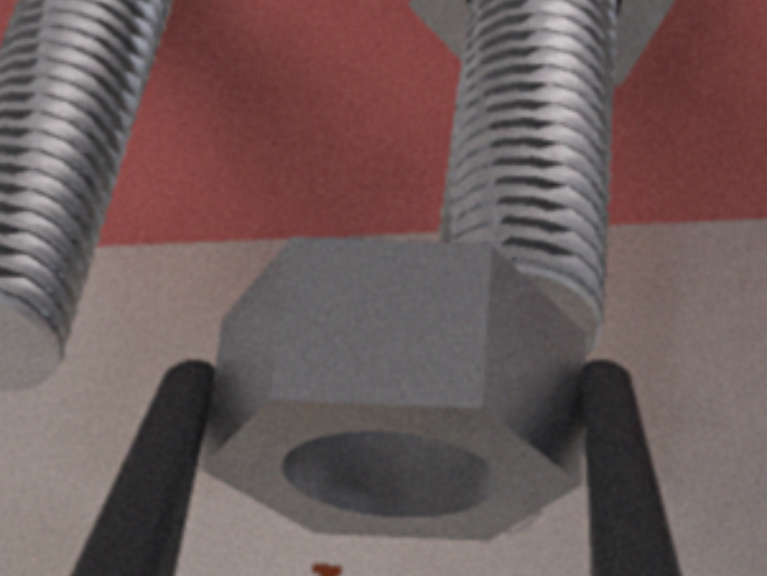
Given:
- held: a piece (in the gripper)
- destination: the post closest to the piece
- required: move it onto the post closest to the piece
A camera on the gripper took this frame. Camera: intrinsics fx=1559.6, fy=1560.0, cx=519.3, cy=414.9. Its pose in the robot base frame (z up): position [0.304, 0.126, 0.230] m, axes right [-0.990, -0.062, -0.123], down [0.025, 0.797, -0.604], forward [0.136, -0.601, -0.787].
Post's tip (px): x=516, y=326
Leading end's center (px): x=403, y=323
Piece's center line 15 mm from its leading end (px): x=391, y=458
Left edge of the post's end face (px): x=435, y=317
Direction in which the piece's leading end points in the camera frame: [0.05, -0.90, 0.43]
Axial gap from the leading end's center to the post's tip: 11 mm
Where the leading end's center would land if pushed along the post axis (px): x=415, y=243
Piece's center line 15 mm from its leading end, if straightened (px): x=387, y=442
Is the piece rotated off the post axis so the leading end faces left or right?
Left
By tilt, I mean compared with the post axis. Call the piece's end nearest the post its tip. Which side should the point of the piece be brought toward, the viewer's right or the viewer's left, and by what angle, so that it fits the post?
The viewer's right, 2°
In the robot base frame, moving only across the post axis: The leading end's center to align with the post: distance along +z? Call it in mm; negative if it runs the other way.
-14
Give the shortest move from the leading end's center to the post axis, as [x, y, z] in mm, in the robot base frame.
[-9.0, 0.0, -13.9]
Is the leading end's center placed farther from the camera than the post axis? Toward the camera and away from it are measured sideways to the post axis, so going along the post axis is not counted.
No
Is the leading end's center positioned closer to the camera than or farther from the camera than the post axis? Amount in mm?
Closer, 12 mm
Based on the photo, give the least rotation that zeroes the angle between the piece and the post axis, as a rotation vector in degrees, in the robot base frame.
[11, 0, 1]
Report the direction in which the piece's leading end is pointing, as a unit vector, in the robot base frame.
[-0.01, -0.98, 0.20]
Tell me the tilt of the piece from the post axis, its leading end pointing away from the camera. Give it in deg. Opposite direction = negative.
-11
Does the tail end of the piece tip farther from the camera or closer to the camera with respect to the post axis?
Farther
